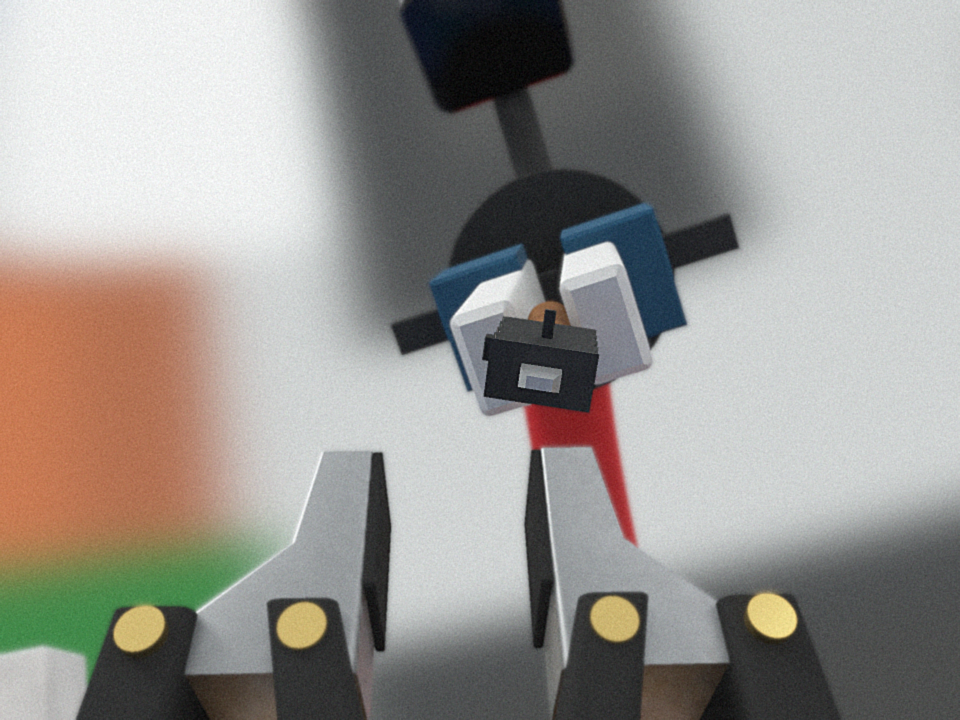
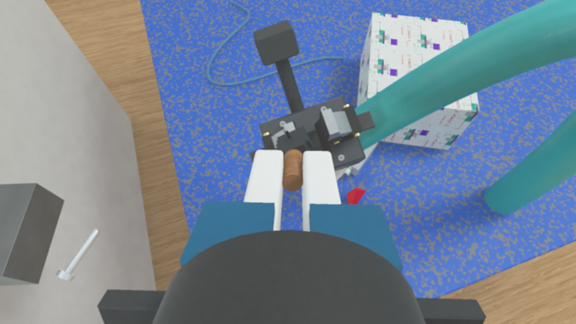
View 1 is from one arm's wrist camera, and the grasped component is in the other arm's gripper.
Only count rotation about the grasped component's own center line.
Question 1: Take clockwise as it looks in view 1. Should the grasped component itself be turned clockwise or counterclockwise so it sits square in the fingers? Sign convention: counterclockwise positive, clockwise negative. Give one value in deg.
26

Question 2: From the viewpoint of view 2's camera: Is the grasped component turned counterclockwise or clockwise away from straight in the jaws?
counterclockwise
